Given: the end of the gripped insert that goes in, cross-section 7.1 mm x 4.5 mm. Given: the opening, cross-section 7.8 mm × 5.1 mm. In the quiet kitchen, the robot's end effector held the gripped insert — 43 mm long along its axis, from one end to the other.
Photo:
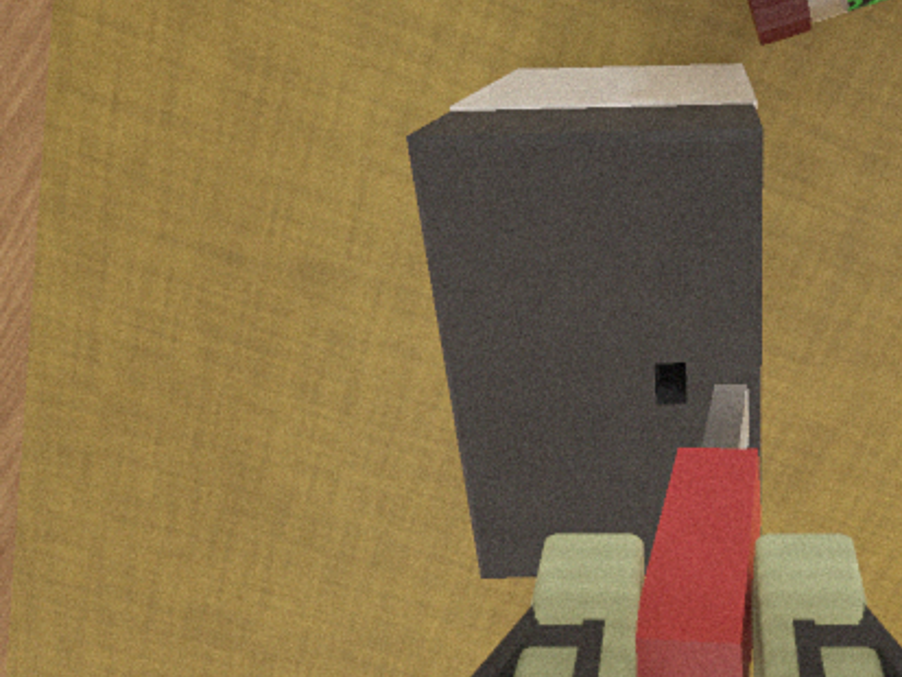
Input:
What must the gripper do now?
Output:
Swing the gripped insert's tail end 7.0° to the right, pivoting on its tip. Roll it 2.4° clockwise, as seen from its tail end. Shift the gripped insert 9.3 mm to the left and 6.4 mm further from the camera. Then guide it straight in.

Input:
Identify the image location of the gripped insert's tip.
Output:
x=732, y=405

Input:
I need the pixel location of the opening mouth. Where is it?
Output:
x=670, y=384

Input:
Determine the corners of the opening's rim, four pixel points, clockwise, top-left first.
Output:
x=654, y=363, x=685, y=362, x=687, y=404, x=656, y=404

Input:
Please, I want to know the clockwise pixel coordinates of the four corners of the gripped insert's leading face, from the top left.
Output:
x=715, y=382, x=747, y=383, x=749, y=427, x=718, y=427

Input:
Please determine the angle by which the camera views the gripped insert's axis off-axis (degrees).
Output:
32.8

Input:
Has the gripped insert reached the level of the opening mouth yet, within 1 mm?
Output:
No

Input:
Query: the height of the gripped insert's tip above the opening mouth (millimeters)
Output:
15.8

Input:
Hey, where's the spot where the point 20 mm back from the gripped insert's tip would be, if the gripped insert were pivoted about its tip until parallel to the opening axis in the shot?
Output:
x=739, y=503
